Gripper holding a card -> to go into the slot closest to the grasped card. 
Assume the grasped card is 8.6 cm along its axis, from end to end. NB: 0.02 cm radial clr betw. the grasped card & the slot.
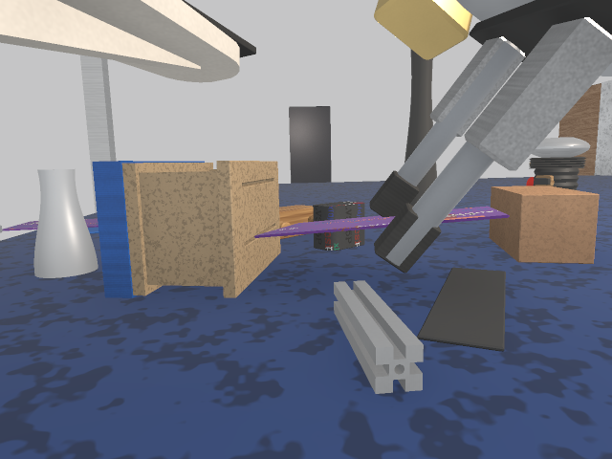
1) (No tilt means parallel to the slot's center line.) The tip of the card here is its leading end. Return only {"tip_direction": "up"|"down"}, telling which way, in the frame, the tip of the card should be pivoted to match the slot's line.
{"tip_direction": "up"}
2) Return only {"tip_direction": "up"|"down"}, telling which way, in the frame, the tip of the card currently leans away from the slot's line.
{"tip_direction": "down"}
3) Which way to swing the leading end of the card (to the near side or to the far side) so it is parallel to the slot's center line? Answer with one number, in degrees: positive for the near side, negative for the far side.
8
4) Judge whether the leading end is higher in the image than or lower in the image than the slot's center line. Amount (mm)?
higher, 1.6 mm
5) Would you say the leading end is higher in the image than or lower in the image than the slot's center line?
higher
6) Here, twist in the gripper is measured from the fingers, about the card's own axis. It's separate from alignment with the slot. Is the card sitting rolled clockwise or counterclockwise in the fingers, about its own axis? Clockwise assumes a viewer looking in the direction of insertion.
clockwise
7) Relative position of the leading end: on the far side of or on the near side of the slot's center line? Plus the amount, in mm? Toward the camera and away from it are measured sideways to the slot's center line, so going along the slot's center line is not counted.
near side, 2.6 mm
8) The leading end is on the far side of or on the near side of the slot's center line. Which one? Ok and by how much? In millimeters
near side, 2.6 mm
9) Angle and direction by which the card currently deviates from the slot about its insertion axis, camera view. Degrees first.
3° clockwise
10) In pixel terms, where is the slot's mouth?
(262, 233)
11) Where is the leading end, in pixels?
(279, 229)
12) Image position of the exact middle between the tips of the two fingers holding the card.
(384, 232)
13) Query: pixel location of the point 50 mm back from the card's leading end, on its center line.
(398, 219)
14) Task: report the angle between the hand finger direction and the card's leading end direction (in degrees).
47°
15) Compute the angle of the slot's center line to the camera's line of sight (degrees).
76°
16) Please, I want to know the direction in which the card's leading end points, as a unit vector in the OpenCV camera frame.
[-0.95, 0.08, 0.29]
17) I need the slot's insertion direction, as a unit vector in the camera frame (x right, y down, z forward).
[-0.99, 0.00, 0.15]
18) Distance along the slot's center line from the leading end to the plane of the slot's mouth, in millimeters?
8.0 mm
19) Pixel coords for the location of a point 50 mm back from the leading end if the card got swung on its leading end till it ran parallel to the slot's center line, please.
(398, 229)
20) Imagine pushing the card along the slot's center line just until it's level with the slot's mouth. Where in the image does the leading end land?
(261, 229)
